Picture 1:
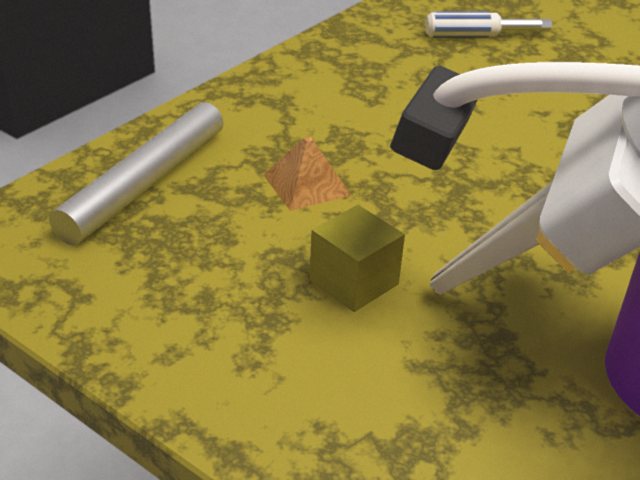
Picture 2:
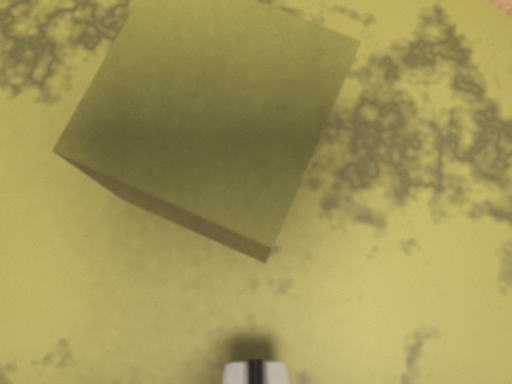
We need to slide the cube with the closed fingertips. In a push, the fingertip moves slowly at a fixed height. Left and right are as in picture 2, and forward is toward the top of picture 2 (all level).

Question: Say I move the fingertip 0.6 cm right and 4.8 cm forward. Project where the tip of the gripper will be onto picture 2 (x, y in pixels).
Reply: (282, 145)

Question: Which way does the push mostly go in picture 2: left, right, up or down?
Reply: up

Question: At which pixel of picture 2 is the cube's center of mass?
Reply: (220, 134)

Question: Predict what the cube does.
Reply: It slides, and turns counterclockwise by about 35° (seen from above).
